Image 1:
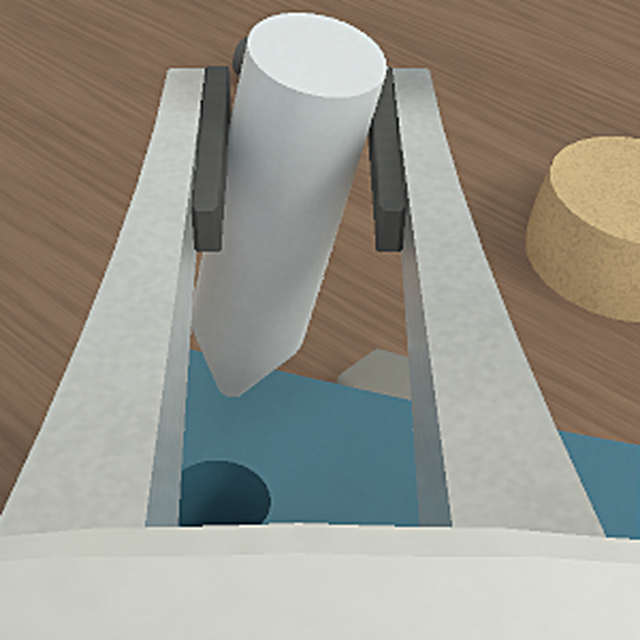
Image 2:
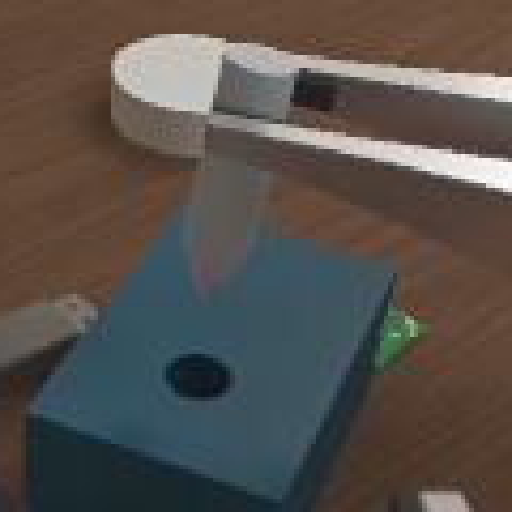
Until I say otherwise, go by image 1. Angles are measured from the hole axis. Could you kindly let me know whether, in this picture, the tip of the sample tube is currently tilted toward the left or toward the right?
The tip is tilted toward the left.
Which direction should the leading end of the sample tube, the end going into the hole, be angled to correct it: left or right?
right
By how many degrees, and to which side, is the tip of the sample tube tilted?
7° to the left
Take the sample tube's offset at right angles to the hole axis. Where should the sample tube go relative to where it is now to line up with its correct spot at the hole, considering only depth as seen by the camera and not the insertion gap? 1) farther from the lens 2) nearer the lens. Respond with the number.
2
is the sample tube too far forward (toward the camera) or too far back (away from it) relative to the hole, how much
too far back, 0.9 mm
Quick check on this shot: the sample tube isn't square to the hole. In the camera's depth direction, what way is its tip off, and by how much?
Away from the camera, 6°
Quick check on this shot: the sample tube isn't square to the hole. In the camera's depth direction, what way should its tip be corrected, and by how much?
Toward the camera, 6°
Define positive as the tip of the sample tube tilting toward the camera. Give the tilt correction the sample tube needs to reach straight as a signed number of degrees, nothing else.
6
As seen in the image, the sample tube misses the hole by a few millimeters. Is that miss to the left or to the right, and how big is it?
To the right, 0.7 mm
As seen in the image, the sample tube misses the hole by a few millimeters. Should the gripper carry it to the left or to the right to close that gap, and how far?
To the left, 0.7 mm
